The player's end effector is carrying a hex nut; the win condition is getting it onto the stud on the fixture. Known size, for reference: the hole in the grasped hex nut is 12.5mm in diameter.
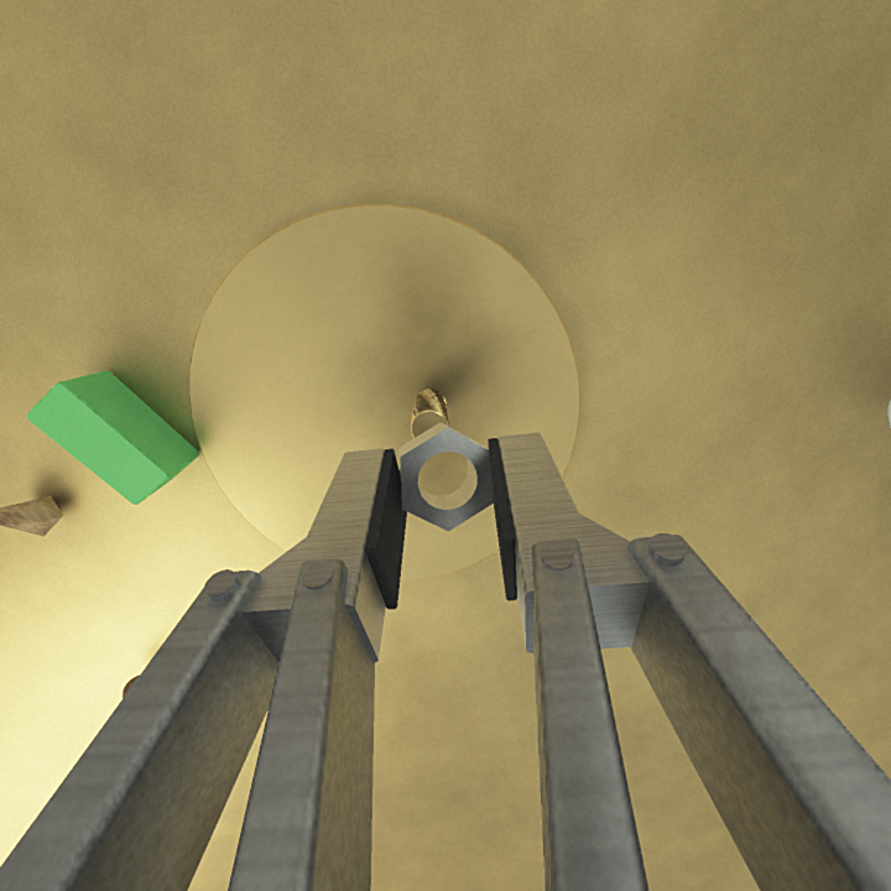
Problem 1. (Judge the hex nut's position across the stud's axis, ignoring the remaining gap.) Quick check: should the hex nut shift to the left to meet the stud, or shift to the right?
It should shift to the left.
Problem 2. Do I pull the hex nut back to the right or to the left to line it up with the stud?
left
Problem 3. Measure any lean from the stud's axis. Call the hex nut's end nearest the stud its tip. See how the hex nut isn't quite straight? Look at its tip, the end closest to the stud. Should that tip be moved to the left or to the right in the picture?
Right
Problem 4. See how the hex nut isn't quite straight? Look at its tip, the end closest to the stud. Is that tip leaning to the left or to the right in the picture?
Left
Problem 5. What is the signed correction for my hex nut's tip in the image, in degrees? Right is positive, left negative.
7°
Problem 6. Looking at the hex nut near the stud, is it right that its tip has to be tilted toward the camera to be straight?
Yes
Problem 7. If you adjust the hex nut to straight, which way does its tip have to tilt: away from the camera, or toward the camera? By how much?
Toward the camera, 11 degrees
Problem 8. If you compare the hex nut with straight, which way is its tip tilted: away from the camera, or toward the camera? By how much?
Away from the camera, 11 degrees
